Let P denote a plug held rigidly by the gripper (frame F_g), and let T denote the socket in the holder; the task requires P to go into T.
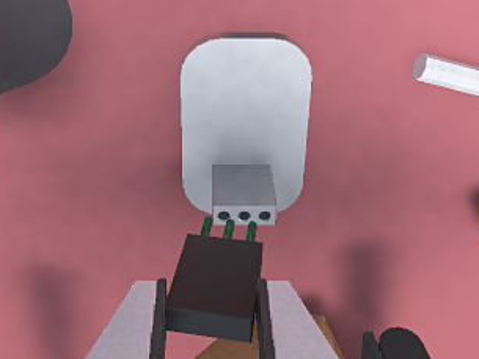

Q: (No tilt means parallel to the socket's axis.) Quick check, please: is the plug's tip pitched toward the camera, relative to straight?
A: No

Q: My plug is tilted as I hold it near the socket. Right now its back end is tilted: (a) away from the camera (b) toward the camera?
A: b

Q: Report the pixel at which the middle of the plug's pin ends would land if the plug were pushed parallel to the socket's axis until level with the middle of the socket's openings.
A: [229, 197]

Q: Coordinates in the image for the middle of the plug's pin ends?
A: [230, 222]

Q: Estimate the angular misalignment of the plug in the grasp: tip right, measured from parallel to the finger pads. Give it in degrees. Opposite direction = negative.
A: 10

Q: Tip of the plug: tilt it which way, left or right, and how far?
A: 10° to the left

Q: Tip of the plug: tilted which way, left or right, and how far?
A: 10° to the right

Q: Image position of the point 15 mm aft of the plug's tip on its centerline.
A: [220, 268]

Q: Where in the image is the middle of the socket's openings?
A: [244, 216]

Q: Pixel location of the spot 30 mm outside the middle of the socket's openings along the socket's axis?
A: [251, 315]

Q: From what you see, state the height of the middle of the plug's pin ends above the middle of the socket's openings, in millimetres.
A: 9.0

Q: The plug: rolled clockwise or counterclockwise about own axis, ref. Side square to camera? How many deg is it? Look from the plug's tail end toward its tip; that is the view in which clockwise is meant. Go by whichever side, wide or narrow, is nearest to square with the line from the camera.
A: 9° counterclockwise

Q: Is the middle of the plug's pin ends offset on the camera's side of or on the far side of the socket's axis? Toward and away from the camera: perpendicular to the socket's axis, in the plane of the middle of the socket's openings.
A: Camera's side

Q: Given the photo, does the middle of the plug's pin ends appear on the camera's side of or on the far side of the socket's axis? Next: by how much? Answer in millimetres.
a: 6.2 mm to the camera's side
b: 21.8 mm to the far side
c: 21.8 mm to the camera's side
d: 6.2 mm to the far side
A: a

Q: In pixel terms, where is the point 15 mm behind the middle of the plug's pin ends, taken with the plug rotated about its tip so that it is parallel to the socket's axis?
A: [232, 271]

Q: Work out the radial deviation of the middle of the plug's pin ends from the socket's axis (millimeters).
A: 7.1
